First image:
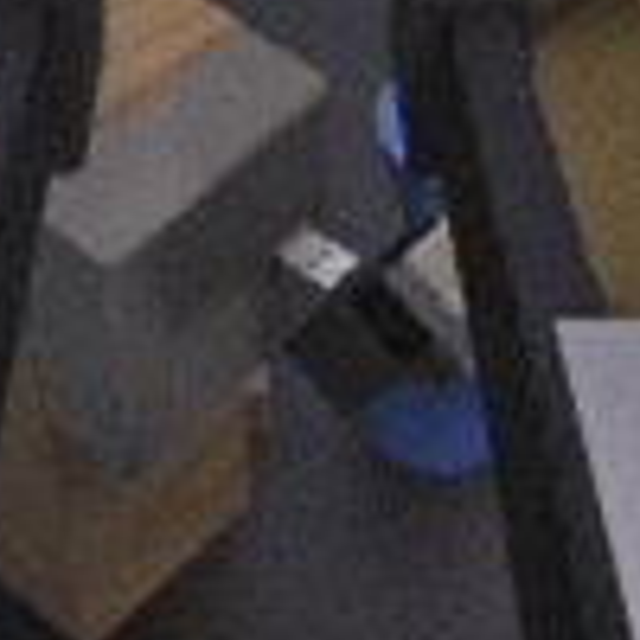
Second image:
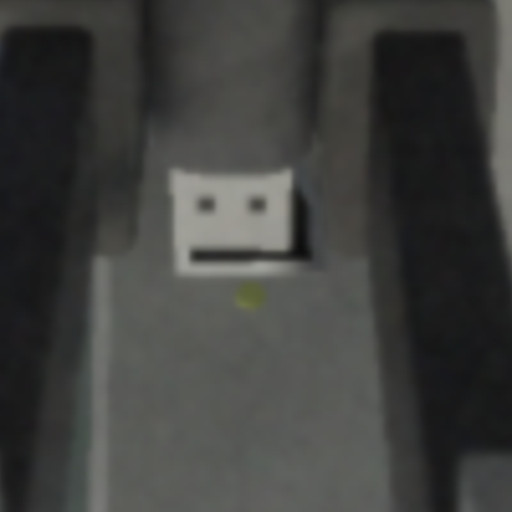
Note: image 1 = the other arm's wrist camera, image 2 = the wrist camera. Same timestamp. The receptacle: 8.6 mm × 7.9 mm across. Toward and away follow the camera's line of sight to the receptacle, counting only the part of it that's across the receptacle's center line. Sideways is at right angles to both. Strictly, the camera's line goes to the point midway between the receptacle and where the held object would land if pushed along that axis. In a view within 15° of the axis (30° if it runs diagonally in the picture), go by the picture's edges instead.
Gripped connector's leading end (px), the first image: (292, 254)
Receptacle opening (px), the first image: (287, 256)
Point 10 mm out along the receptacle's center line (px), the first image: (332, 286)
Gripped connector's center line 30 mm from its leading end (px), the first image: (431, 346)
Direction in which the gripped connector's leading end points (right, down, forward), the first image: [-0.75, -0.44, 0.50]
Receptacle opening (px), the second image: (248, 215)
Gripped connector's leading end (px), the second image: (231, 208)
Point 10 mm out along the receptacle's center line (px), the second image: (250, 132)
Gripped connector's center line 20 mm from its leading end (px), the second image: (233, 33)
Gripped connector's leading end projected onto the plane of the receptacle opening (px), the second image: (231, 209)
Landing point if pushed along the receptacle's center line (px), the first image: (292, 254)
